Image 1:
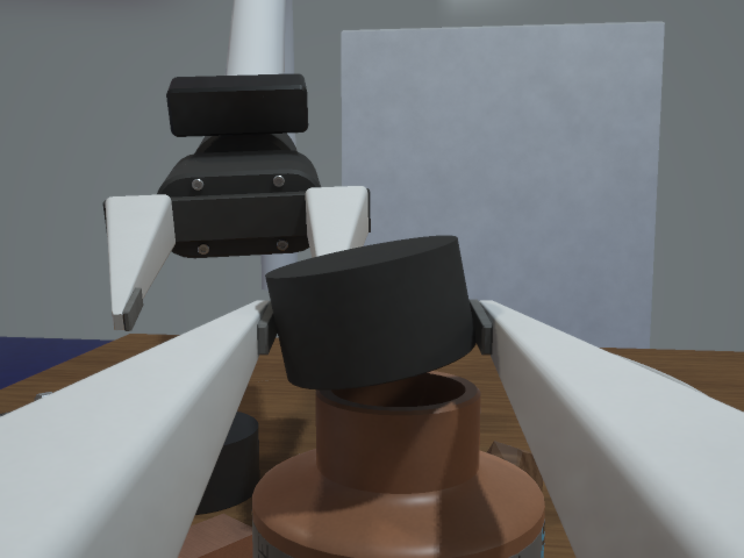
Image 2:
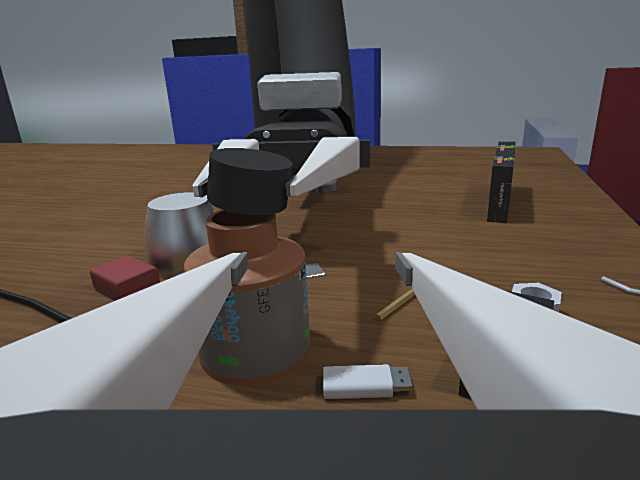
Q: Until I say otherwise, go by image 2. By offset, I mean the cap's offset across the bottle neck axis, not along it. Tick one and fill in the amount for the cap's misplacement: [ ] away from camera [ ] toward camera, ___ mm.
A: Away from camera, 1.8 mm

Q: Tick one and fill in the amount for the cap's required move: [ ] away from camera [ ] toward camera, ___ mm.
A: Toward camera, 1.8 mm

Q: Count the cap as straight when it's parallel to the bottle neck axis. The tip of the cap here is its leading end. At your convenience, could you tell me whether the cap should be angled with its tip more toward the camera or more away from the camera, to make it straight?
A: Toward

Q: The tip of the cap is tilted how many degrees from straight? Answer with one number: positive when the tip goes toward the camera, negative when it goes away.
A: -2.9°

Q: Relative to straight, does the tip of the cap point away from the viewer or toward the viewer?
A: away

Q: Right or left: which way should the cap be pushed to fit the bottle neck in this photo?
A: It should be pushed to the left.

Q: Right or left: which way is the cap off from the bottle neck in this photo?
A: It's off to the right.

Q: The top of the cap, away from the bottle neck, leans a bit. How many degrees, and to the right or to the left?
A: 10.7° to the right
